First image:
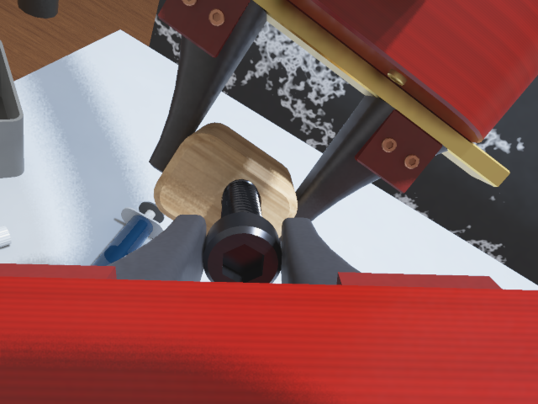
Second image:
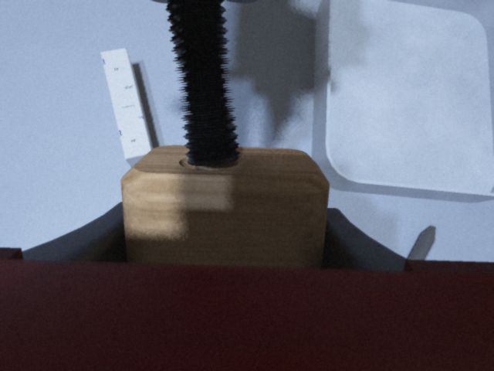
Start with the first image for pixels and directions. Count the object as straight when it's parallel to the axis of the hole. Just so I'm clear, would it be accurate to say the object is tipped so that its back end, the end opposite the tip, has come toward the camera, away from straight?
No

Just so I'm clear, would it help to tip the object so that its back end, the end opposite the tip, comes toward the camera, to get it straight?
Yes

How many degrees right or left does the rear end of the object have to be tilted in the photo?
5° left.

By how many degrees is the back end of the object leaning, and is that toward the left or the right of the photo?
5°, toward the right.

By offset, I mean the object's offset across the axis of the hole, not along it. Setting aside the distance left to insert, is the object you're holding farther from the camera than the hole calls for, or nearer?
Nearer

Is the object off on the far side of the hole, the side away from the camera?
No

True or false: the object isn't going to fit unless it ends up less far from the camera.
False
